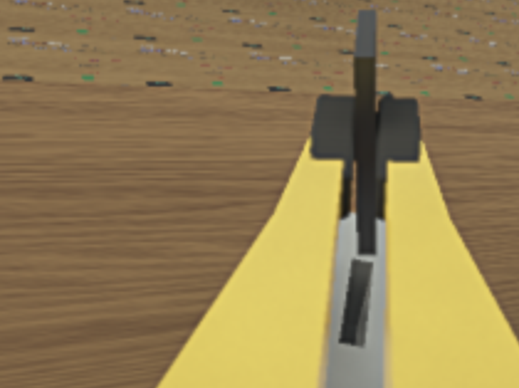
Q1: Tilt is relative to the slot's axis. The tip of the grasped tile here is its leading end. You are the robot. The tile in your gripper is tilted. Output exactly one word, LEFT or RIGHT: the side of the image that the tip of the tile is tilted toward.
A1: RIGHT
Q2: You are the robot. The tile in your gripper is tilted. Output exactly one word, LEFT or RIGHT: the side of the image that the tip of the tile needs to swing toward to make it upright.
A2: LEFT
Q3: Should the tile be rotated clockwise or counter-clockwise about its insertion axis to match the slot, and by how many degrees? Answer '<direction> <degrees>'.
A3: clockwise 3.3
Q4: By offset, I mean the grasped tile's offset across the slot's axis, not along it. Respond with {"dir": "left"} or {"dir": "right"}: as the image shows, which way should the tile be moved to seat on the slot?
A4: {"dir": "right"}
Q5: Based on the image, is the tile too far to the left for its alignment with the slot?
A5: Yes
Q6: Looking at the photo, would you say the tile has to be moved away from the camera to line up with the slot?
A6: No
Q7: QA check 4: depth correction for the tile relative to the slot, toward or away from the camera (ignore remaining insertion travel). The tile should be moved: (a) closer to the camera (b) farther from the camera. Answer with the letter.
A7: a
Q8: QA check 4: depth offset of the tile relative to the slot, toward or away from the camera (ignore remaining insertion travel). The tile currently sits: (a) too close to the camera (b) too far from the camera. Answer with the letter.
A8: b
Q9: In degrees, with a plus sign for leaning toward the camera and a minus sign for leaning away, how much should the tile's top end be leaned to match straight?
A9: -4.4°
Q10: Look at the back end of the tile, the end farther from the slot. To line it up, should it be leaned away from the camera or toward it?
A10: Away
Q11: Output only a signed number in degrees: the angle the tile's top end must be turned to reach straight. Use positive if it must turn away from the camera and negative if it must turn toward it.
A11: 4.4
